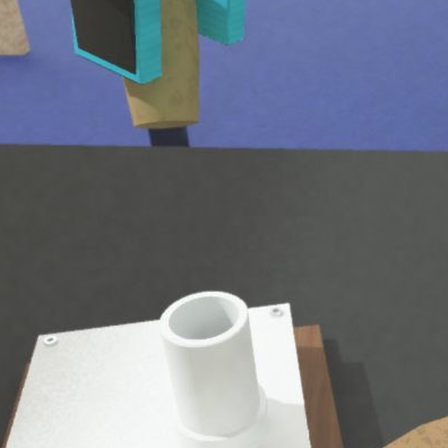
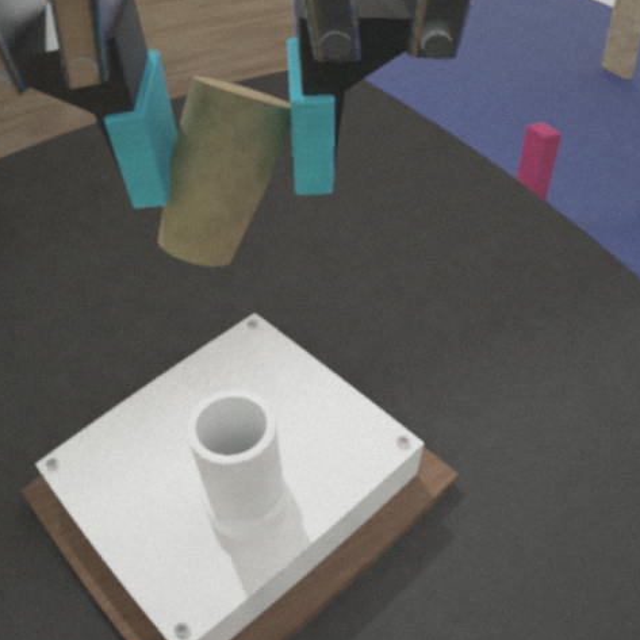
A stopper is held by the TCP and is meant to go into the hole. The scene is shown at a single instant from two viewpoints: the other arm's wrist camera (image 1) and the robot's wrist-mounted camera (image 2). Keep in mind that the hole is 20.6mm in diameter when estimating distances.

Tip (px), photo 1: x=166, y=124
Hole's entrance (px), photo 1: x=204, y=317
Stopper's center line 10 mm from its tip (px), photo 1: x=162, y=84
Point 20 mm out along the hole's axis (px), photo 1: x=194, y=260
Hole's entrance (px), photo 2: x=230, y=424
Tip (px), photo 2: x=195, y=249
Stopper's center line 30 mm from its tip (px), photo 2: x=238, y=112
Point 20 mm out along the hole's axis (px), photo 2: x=221, y=379
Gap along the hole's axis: 61.0 mm
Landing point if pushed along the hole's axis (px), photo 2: x=230, y=421
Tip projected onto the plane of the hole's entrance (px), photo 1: x=201, y=316
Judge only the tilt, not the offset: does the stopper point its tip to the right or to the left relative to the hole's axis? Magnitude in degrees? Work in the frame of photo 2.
Left, 26°
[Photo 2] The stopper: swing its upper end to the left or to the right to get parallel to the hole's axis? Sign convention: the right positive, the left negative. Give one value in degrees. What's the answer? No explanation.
-26
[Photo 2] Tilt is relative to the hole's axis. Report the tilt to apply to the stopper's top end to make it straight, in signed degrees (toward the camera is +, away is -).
+15°
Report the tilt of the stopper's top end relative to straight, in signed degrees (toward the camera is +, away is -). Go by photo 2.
-15°
